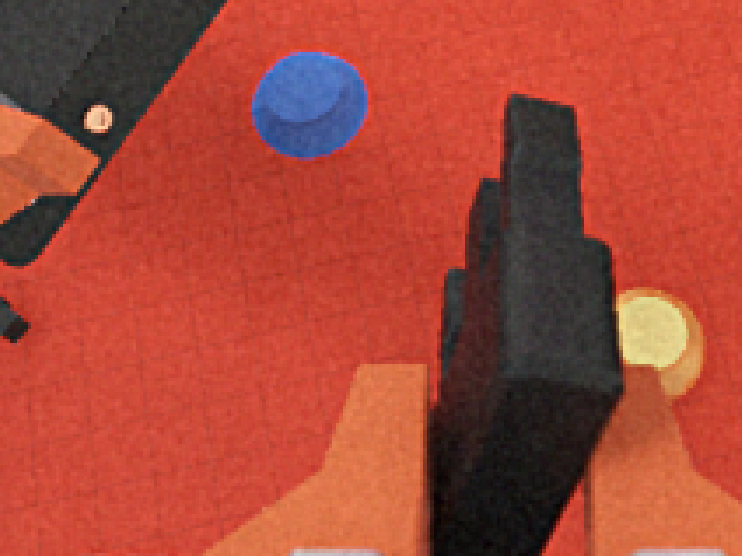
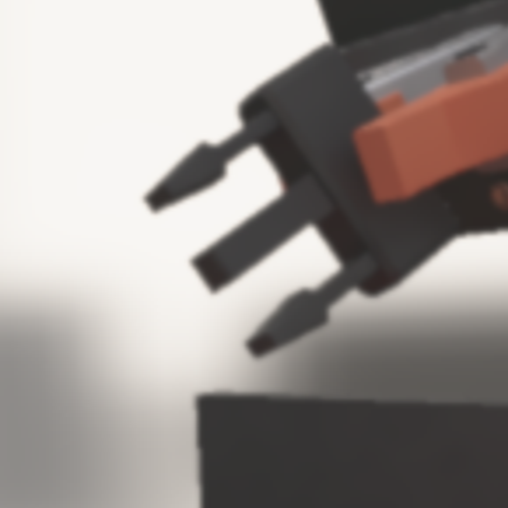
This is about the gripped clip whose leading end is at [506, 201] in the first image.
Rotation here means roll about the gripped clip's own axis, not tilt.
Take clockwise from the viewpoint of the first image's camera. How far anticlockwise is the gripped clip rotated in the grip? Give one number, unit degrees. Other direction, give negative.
-16
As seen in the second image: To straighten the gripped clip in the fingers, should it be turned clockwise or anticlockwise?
clockwise
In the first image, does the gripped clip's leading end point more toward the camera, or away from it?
away
